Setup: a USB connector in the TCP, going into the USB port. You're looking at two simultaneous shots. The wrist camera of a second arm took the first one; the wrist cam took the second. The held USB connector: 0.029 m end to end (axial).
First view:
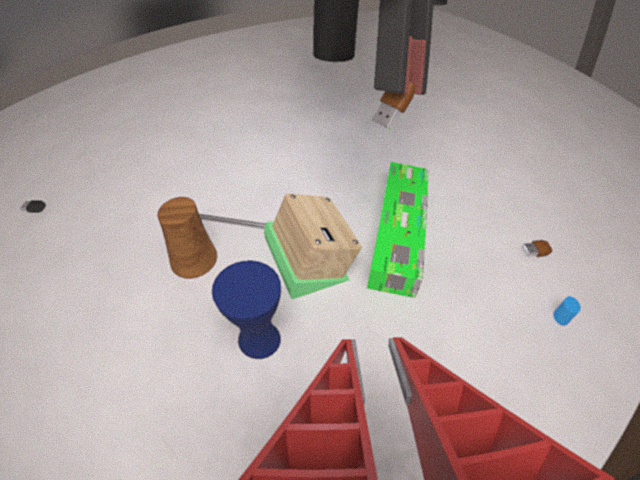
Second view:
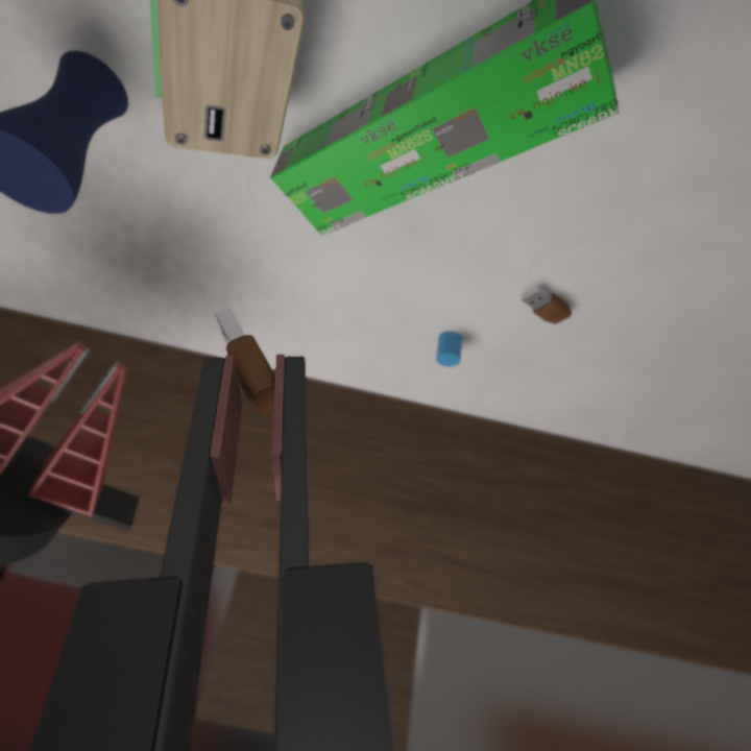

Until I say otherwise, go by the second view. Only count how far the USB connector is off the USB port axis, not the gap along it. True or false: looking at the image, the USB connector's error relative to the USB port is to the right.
False
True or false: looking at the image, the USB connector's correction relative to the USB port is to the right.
True
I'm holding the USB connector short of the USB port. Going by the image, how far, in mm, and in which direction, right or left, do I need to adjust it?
3.7 mm, right
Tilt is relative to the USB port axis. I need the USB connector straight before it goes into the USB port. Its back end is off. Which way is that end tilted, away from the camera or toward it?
Toward the camera.
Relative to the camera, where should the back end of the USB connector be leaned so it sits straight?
Away from the camera
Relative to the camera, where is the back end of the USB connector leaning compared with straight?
Toward the camera
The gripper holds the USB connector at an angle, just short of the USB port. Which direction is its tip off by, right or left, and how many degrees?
Left, 17 degrees
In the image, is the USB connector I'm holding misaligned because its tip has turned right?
No
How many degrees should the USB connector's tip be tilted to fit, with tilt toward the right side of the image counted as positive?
17°
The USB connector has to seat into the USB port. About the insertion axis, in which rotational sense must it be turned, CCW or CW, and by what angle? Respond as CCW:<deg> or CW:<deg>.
CW:13
